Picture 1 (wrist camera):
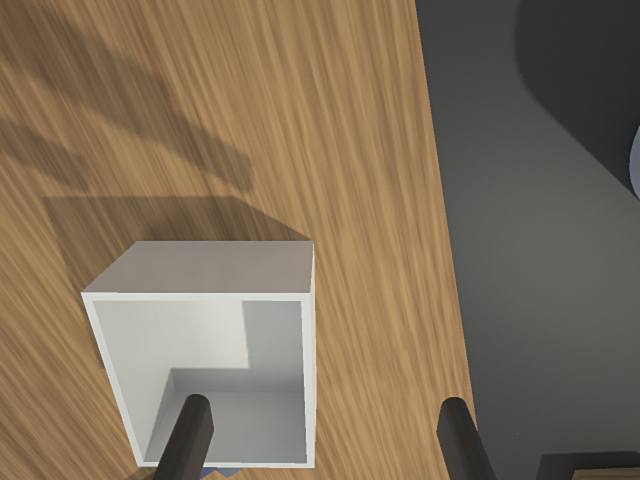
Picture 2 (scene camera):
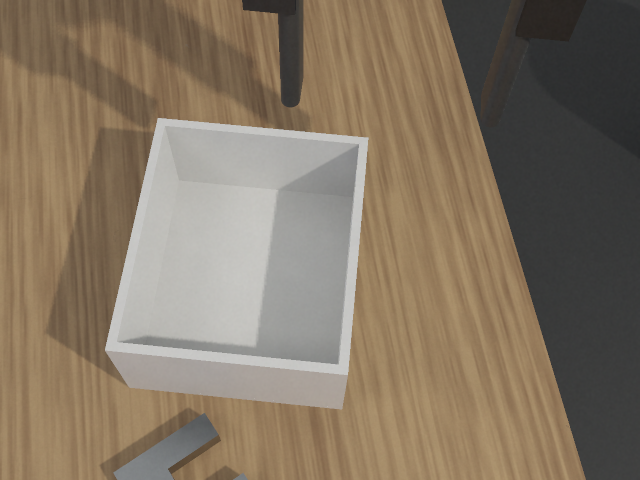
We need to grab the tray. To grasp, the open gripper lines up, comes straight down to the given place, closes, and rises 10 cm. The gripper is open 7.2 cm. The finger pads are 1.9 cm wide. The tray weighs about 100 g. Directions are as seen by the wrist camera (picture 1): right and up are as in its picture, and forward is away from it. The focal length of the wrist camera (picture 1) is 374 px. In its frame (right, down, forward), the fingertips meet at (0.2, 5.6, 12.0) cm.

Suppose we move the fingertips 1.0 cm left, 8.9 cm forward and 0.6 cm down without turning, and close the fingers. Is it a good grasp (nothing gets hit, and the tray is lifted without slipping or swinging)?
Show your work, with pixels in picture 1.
Open fingertips: (240, 350) and (369, 351)
Their height above the table: 2.4 cm
Way in: clear.
The fingers overlap it by 2.8 cm from their tips.
Width at the pads: 0.3 cm
Once gripped, the pads press on it head-on.
Weight: about 100 g
Center of mass: (228, 346), 4.8 cm horizontally from the middle of where it's gripped
The pads can hold that.
Answer: Yes.
